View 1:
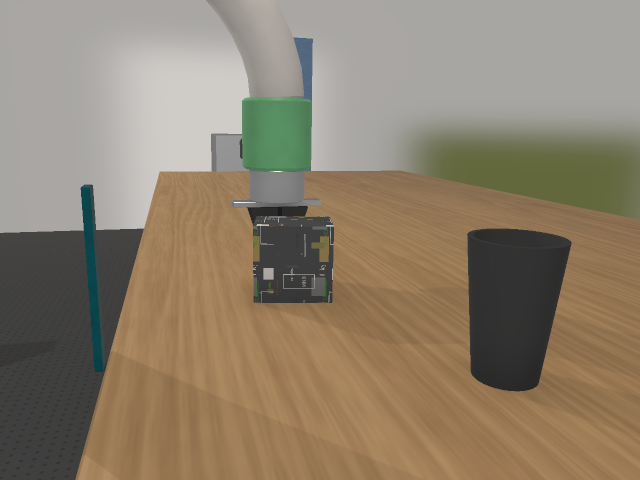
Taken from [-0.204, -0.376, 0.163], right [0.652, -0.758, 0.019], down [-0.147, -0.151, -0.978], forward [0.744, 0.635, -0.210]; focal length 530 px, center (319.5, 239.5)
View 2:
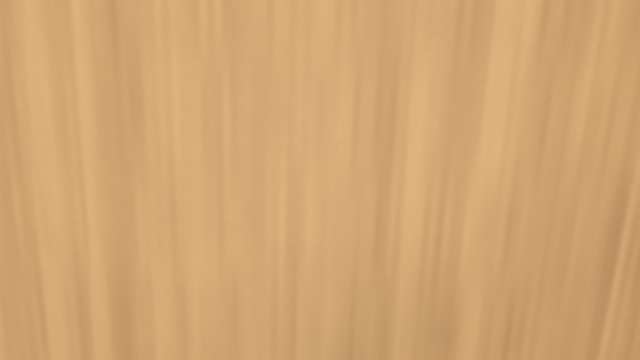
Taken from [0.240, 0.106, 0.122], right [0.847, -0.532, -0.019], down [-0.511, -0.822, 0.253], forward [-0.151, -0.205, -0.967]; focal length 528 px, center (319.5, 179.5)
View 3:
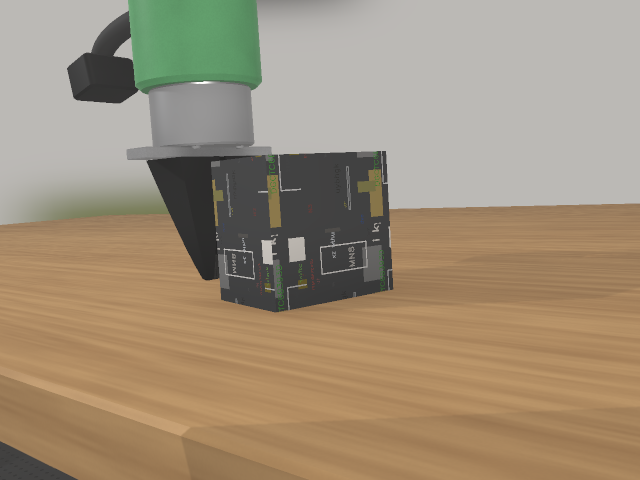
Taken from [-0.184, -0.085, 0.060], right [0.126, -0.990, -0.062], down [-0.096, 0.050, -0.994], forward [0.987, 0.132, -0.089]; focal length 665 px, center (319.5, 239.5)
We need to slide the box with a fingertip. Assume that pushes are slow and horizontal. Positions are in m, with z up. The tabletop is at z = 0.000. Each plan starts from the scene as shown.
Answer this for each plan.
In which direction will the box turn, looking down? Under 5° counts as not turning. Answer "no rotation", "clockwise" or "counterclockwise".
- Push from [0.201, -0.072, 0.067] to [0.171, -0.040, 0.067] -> no rotation
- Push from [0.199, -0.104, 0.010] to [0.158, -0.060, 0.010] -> clockwise
